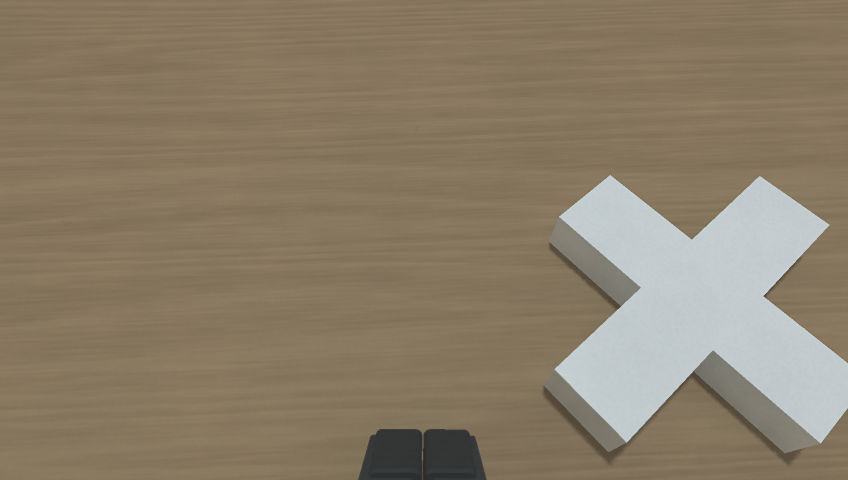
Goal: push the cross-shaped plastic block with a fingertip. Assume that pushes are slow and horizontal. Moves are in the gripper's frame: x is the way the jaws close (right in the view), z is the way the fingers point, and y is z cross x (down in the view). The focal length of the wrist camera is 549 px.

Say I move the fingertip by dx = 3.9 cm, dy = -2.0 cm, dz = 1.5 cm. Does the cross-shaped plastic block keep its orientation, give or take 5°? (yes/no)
yes
